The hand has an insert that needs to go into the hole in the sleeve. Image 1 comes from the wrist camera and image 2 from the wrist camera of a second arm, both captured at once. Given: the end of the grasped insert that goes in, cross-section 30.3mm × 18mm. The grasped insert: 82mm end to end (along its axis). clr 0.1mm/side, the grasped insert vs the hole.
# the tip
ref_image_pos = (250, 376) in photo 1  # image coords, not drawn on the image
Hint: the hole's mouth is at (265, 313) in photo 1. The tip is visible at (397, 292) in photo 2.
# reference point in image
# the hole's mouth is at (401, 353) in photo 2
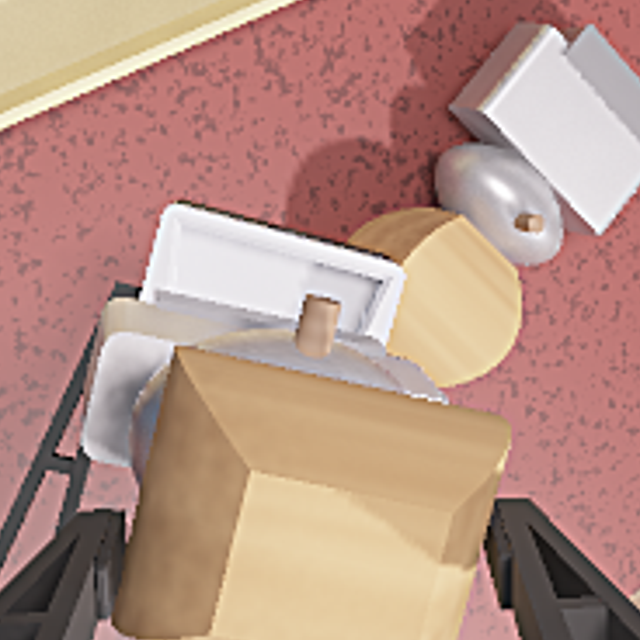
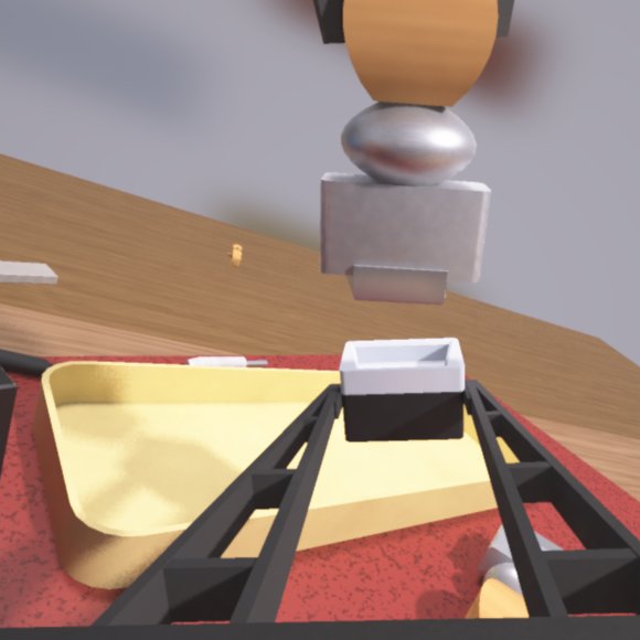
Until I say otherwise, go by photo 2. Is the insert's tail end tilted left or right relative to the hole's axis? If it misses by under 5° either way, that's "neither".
right
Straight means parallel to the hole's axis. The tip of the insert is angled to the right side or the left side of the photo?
It is angled to the left side.
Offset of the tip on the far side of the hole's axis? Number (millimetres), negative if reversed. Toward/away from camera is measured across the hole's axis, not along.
-6.6
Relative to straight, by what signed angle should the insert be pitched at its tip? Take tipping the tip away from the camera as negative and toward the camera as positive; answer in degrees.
+3°
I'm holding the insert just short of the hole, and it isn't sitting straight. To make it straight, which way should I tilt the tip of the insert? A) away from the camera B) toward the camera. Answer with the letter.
B
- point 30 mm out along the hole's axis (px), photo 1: (266, 336)
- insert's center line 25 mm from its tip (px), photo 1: (268, 420)
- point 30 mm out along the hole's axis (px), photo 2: (398, 257)
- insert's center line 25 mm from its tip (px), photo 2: (404, 202)
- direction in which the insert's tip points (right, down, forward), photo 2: [-0.07, 0.92, 0.39]
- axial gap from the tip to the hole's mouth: 21.5 mm
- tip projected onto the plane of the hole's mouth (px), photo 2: (400, 362)
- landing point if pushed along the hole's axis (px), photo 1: (251, 355)
